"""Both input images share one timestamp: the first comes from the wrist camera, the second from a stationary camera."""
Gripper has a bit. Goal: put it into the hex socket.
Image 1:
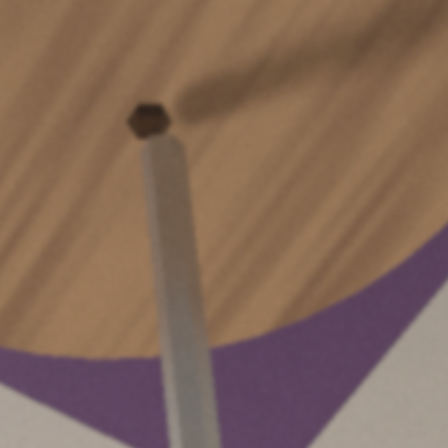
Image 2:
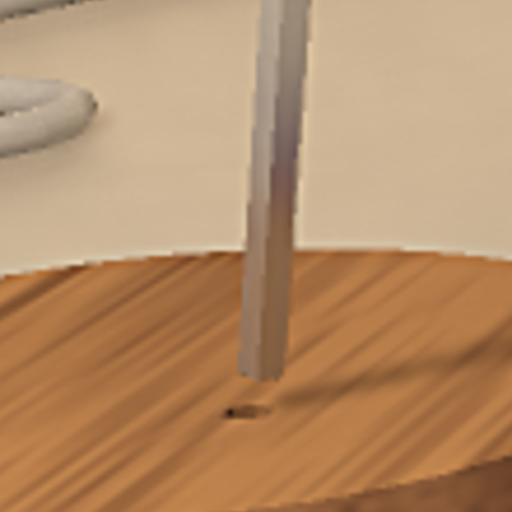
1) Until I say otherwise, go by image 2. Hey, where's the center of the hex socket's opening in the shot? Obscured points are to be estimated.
[248, 412]
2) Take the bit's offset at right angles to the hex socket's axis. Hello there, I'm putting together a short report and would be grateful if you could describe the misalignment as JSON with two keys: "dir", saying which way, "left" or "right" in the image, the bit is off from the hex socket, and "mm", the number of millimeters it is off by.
{"dir": "right", "mm": 1}
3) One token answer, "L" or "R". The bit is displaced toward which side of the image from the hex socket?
R
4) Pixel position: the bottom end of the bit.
[261, 370]
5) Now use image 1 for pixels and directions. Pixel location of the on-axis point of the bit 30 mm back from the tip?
[192, 418]
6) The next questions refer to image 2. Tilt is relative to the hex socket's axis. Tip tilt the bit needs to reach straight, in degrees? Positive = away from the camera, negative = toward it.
-17°
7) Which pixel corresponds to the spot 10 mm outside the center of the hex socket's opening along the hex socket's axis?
[238, 283]
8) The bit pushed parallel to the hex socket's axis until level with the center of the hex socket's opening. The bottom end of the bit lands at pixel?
[265, 412]
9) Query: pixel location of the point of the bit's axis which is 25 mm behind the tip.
[280, 77]
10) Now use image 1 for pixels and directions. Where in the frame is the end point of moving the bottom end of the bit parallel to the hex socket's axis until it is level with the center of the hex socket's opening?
[162, 128]
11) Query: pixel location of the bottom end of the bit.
[162, 146]
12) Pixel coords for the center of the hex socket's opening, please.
[149, 121]
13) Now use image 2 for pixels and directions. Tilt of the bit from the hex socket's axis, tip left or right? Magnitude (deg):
left, 7 degrees
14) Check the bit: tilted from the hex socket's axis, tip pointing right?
no
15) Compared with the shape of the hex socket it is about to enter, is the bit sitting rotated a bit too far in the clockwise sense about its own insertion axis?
No
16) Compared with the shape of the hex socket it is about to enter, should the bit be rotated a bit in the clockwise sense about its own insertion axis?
Yes
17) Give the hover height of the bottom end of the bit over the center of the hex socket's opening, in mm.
3 mm
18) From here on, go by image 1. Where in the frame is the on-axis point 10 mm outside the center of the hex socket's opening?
[149, 177]
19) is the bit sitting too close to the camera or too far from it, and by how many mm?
too far from the camera, 1 mm
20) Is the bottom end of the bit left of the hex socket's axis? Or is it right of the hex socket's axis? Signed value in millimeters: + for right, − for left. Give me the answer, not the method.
1
